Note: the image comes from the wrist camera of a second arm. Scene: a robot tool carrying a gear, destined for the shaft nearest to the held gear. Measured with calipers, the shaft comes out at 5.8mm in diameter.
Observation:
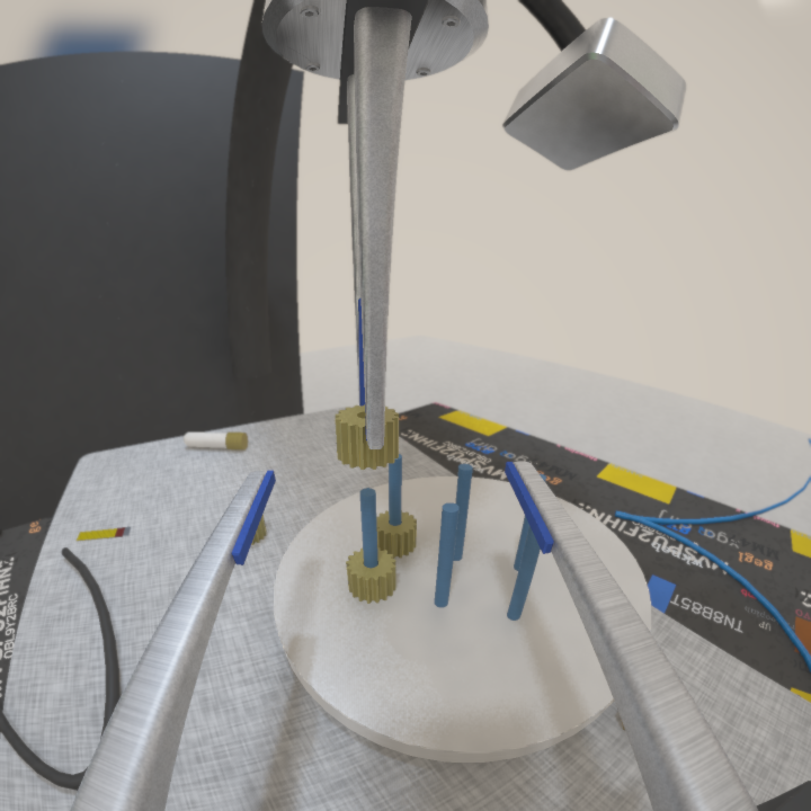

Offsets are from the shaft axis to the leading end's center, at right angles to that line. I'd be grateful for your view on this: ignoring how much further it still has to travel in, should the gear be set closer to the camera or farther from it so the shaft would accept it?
farther
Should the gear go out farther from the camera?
Yes
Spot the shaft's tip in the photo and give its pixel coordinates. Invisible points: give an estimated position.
(367, 492)
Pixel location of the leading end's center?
(367, 455)
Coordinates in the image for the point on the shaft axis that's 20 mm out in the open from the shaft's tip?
(366, 441)
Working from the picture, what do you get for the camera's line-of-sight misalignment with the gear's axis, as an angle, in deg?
63 degrees
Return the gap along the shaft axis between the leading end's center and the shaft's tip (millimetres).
16.7 mm
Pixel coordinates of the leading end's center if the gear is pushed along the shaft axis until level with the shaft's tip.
(369, 497)
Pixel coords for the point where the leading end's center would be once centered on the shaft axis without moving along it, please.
(366, 450)
